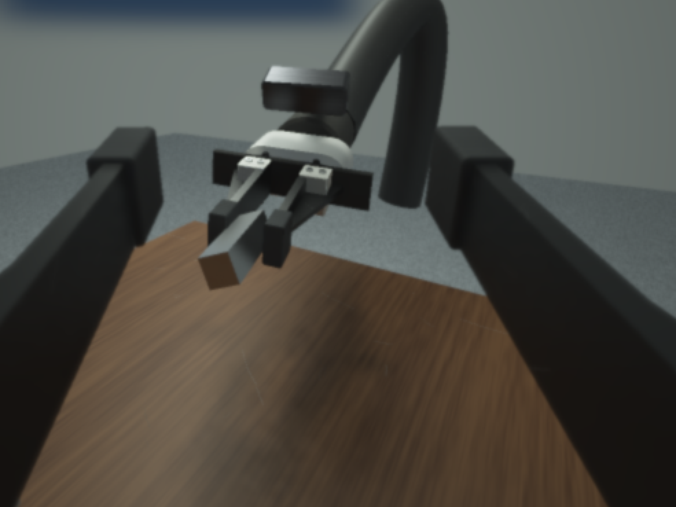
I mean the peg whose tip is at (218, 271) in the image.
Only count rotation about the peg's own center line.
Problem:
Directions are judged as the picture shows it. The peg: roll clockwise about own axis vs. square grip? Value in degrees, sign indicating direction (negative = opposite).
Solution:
-25
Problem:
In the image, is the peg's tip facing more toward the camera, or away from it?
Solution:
toward
